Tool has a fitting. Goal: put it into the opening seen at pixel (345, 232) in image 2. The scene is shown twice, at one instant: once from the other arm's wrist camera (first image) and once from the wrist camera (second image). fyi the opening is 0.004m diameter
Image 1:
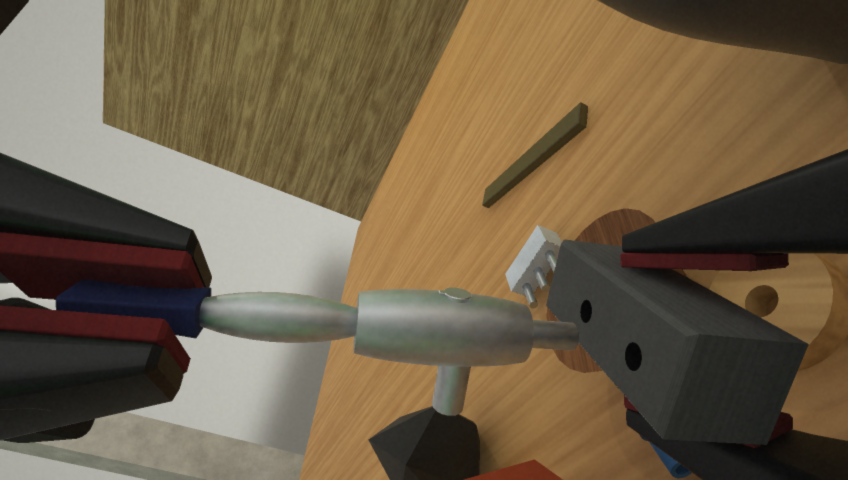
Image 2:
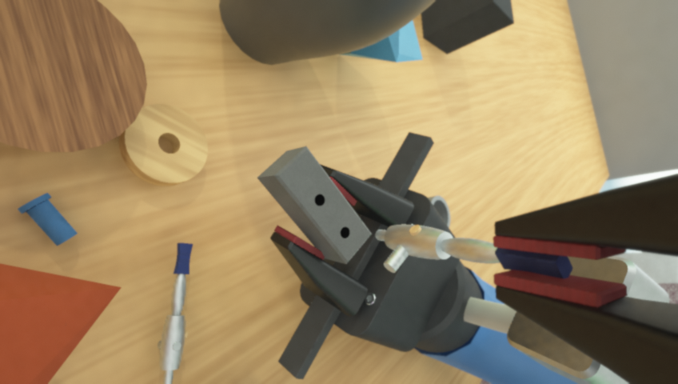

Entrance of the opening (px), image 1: (633, 356)
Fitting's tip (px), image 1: (572, 336)
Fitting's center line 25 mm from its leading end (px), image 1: (376, 323)
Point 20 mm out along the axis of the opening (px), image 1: (497, 345)
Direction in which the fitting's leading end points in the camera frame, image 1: [0.98, 0.09, 0.17]
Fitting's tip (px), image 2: (379, 234)
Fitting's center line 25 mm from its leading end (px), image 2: (438, 244)
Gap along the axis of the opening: 12 mm
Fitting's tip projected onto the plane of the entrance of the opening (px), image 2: (358, 231)
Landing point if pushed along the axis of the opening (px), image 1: (656, 343)
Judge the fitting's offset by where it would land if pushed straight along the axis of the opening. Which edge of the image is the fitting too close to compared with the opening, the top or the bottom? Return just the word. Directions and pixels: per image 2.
top
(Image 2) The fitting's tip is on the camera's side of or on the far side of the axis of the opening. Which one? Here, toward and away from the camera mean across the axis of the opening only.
Far side
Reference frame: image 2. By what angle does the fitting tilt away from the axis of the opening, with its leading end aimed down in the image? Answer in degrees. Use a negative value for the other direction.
-1
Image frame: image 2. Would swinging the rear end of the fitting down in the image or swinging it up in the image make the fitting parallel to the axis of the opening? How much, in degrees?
1° up
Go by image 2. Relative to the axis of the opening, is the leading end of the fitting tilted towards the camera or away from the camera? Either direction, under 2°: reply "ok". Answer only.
ok
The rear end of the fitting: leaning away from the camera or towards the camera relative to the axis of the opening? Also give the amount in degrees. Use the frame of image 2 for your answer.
0°
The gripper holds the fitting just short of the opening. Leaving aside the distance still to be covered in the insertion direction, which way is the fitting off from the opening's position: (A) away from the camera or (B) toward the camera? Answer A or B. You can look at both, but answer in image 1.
B
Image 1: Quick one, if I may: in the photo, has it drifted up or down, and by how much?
Up, 2 mm
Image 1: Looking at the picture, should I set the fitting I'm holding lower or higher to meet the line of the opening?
lower
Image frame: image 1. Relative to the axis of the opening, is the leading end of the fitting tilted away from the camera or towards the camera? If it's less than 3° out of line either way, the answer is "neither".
neither
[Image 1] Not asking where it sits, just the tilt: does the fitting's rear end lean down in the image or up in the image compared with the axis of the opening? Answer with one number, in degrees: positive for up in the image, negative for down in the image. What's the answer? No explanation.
-1
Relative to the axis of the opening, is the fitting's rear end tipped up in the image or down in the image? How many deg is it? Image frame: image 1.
1° down
